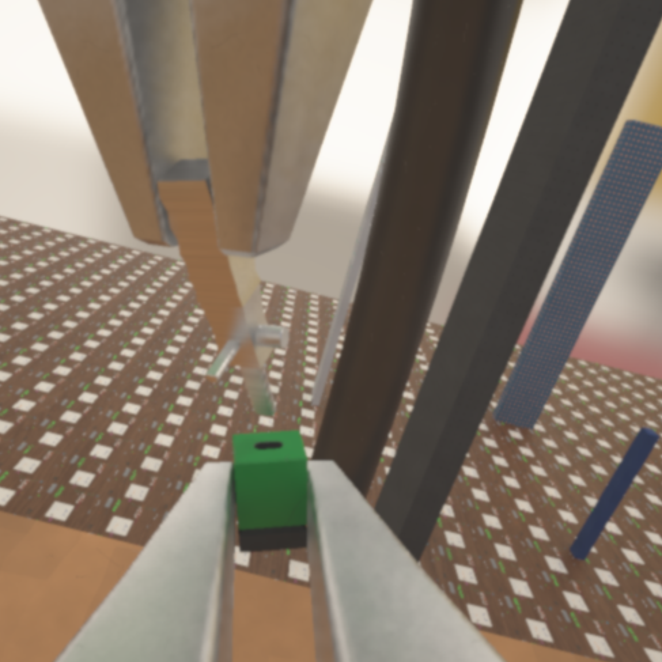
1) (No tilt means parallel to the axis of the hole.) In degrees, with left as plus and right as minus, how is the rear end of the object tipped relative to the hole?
+11°
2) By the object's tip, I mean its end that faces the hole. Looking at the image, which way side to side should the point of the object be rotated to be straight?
Left
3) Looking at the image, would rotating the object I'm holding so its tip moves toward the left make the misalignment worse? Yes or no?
No
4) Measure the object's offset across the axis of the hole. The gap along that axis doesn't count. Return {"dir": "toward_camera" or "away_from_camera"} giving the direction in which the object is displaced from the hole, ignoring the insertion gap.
{"dir": "away_from_camera"}
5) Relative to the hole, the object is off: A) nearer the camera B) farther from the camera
B
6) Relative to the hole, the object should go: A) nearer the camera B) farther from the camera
A
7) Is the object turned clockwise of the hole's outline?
Yes.
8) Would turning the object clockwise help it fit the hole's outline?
No.
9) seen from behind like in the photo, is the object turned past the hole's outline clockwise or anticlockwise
clockwise
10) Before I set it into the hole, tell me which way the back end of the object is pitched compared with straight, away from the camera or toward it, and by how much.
Toward the camera by 17°
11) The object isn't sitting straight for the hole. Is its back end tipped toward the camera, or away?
Toward
